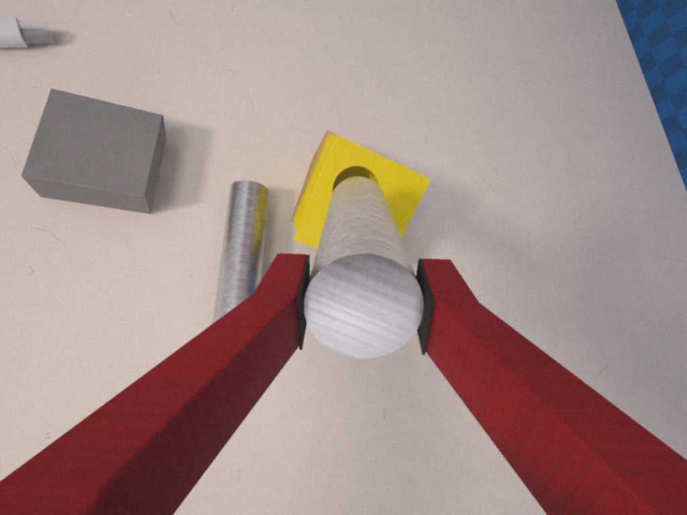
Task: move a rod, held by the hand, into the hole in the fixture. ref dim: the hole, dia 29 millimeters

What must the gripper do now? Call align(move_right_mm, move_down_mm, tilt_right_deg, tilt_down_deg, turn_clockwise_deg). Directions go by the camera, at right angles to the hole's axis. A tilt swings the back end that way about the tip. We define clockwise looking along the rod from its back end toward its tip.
align(6.7, 0.6, 9, -2, 0)
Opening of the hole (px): (356, 190)
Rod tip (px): (357, 204)
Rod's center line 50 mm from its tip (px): (359, 237)
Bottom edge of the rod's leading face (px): (357, 231)
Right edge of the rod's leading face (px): (385, 204)
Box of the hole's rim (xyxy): [332, 165, 379, 213]
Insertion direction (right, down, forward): [-0.13, -0.33, 0.93]
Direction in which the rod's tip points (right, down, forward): [0.02, -0.37, 0.93]
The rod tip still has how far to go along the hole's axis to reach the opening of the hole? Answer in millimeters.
Hard to tell from nearly end-on: roughly 39 to 63 mm. A look from the side would settle it.
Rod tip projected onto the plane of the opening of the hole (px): (345, 189)
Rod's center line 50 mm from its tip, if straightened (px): (380, 231)
